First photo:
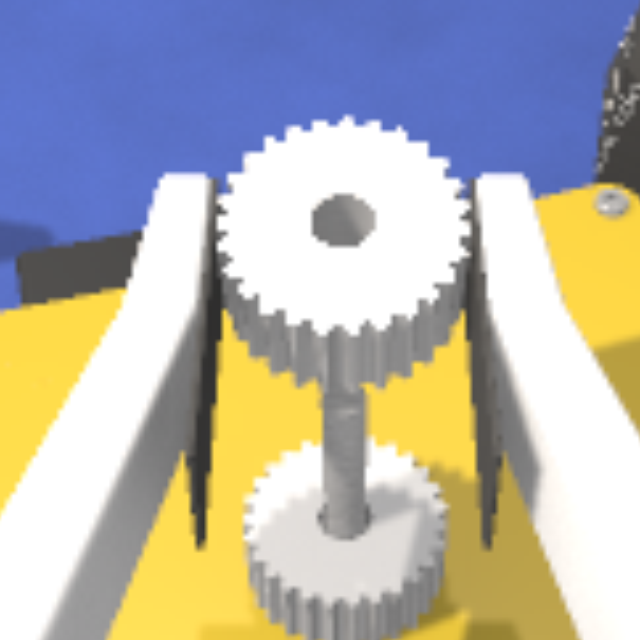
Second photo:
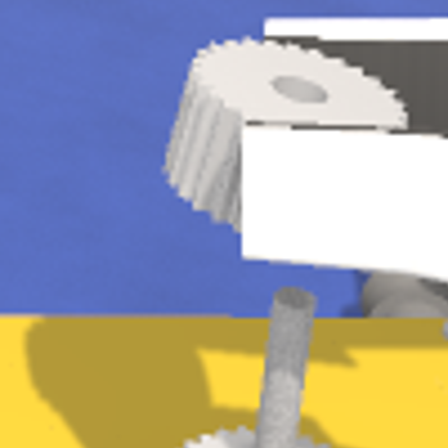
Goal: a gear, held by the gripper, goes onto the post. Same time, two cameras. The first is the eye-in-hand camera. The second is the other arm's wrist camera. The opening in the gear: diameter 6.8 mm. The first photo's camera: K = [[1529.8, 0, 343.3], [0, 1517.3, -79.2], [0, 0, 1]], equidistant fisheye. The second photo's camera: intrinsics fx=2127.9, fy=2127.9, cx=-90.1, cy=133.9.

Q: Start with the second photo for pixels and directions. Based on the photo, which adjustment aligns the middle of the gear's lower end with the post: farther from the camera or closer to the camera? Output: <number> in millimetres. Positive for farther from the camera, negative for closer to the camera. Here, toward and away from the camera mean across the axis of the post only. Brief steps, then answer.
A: The second photo: leading end at x=269, y=189, post at x=294, y=297
The first photo: leading end at x=344, y=288, post at x=343, y=397
Let g be the gap along the axis, d the offset away from the second photo's camera, and s the offset to the right in the second photo
s ≈ -4.8 mm
In the second photo it looks 12.4 mm out along the axis: 0.87 g + 0.49 d = 12.4
In the first photo it looks 0.2 mm across the axis (right is positive): 1.0 d = 0.2
Solving: g = 14.1 mm, d = 0.2 mm
Answer: -0.2
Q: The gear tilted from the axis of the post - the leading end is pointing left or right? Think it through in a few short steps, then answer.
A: Leading end at x=269, y=189
10 mm back along its center line: x=291, y=117
If it were straight, that would be at x=278, y=114
The difference has a component of 13.0 px right
At about 8.58 px/mm, that's 13.0 / 8.58 = 1.5 mm
Its rear end leans asin(1.5 / 10) = 9° that way, so its leading end points left
Answer: Left
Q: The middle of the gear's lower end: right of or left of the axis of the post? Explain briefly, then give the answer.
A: Leading end at x=269, y=189, post at x=294, y=297
Gap along the axis ≈ 14.1 mm
Pushed straight on, it lands at x=255, y=291
Its miss has a component of 39.5 px left
Scale that way ≈ 8.26 px/mm
Offset = 39.5 / 8.26 = 4.8 mm
Answer: Left
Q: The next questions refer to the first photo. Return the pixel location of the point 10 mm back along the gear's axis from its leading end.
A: x=343, y=240
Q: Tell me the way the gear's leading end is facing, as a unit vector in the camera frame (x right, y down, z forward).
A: [0.01, 0.69, 0.72]
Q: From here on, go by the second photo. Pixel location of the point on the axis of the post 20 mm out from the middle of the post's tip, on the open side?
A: x=315, y=151
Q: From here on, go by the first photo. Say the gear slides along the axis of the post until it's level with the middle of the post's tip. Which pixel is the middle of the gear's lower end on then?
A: x=345, y=364
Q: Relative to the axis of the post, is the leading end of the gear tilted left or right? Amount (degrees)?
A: Right, 1 degree
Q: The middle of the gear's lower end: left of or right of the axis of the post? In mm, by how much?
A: Right, 0.2 mm
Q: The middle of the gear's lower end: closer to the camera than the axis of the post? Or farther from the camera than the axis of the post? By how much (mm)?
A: Farther, 4.8 mm
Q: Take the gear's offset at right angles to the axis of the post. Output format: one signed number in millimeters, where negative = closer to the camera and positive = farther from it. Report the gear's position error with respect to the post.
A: 4.8
